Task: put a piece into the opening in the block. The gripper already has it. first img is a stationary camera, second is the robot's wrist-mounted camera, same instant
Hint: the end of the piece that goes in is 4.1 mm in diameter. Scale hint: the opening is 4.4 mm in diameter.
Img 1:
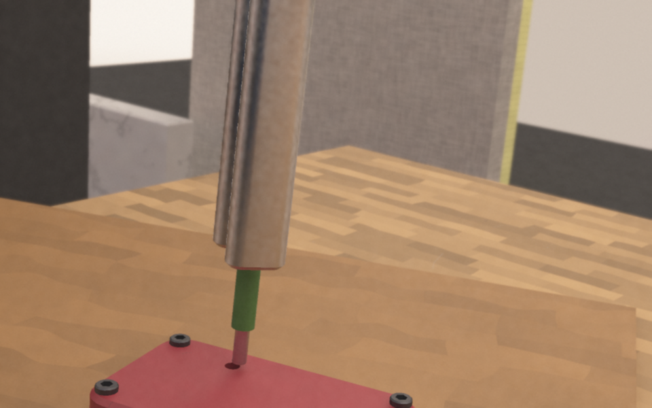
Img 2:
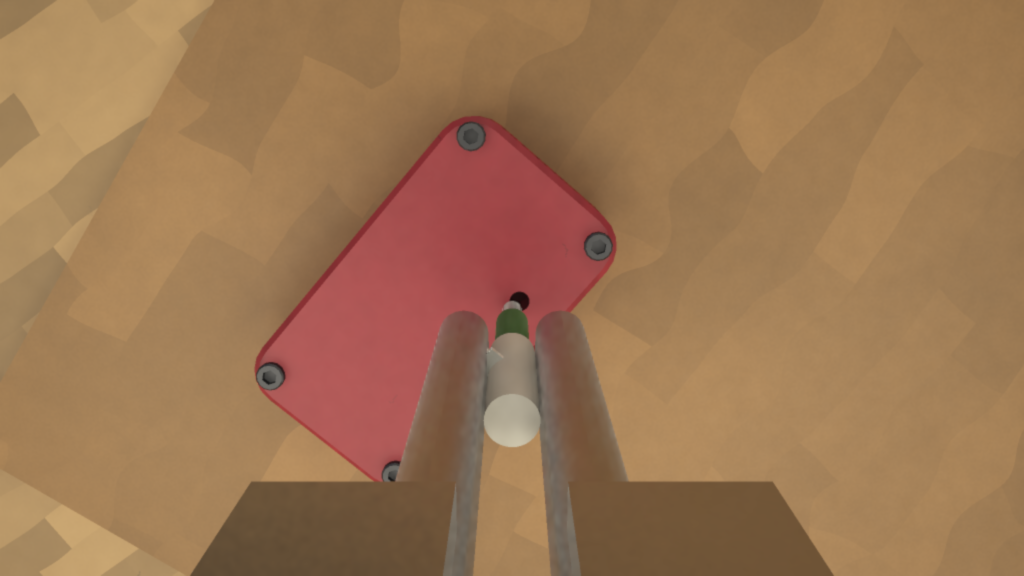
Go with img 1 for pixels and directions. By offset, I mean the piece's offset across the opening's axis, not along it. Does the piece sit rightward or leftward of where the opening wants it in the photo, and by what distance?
Rightward, 1.8 mm

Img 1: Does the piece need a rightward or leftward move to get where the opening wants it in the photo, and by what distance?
Leftward, 1.8 mm

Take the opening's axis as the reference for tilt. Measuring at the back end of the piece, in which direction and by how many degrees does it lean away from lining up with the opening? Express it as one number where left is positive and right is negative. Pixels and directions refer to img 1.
-2.3°

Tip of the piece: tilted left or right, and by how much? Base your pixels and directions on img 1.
Left by 2.3°

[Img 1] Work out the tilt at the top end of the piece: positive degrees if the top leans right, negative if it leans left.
+2.3°

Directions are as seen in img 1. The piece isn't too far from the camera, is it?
No, it isn't.

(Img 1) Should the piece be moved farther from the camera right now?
Yes

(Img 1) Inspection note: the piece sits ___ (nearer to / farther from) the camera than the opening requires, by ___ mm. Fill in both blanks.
Nearer to, 1.2 mm
